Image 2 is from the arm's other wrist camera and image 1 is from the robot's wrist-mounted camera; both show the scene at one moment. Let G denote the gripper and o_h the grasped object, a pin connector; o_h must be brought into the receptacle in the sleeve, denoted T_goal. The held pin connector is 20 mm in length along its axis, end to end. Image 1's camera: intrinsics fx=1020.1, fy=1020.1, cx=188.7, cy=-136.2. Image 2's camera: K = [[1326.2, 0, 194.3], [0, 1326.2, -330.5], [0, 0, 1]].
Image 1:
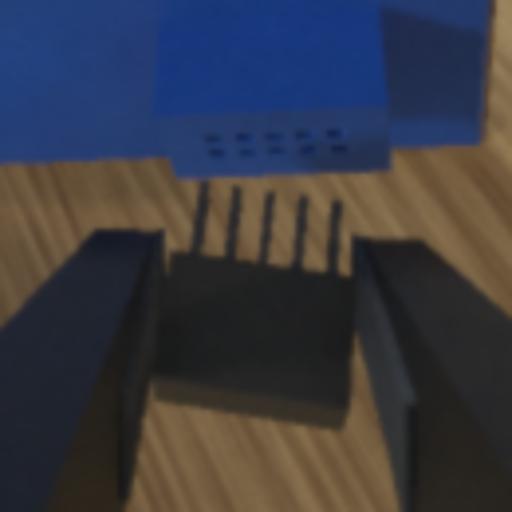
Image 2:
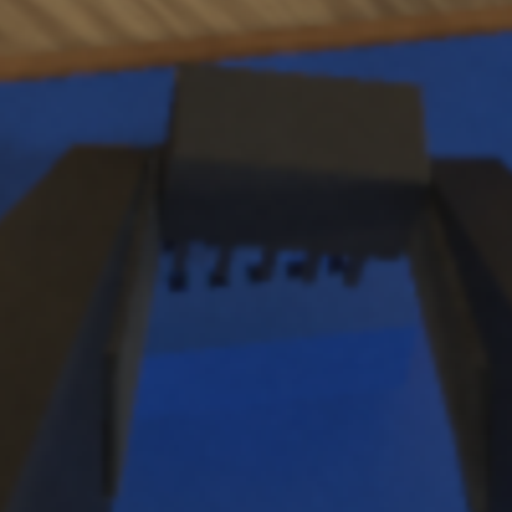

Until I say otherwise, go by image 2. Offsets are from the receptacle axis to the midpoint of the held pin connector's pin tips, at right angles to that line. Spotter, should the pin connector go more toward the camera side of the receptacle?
No
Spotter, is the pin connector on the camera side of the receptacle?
Yes
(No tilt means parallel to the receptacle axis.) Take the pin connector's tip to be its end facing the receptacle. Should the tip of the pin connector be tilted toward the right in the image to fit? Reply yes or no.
yes
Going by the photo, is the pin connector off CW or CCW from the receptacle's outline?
It's off 9° CW.
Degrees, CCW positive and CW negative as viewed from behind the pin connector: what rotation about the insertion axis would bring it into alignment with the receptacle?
9°
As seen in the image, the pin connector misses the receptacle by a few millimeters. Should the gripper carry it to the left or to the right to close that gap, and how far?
To the left, 1 mm
